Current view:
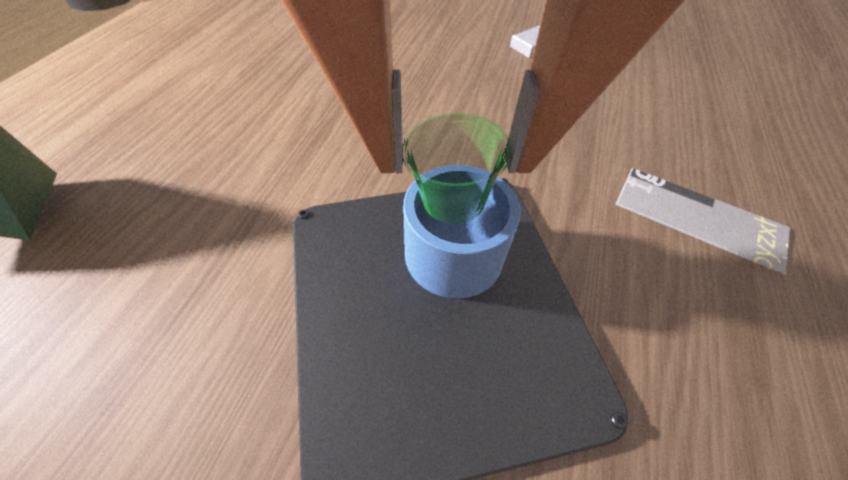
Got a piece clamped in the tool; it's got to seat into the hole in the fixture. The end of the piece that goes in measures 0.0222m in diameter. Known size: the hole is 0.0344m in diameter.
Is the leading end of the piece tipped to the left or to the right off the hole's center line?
right

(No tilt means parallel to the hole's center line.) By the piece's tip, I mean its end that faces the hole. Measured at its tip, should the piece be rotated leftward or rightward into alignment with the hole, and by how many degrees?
Leftward, 4°

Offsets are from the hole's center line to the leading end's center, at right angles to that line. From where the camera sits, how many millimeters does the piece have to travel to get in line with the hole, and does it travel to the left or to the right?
3 mm, to the right

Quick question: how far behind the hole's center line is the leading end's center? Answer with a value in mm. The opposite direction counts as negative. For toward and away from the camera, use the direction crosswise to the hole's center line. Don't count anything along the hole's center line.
1

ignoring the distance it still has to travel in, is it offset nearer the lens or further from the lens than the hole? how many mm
further from the lens, 1 mm
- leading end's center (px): [454, 199]
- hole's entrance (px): [461, 204]
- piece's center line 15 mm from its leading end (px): [455, 169]
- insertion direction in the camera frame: [0.00, 0.59, 0.81]
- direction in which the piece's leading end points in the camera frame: [0.07, 0.58, 0.81]
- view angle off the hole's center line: 41 degrees
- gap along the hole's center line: 1 mm
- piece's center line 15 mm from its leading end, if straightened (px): [458, 168]
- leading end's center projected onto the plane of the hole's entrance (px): [454, 201]
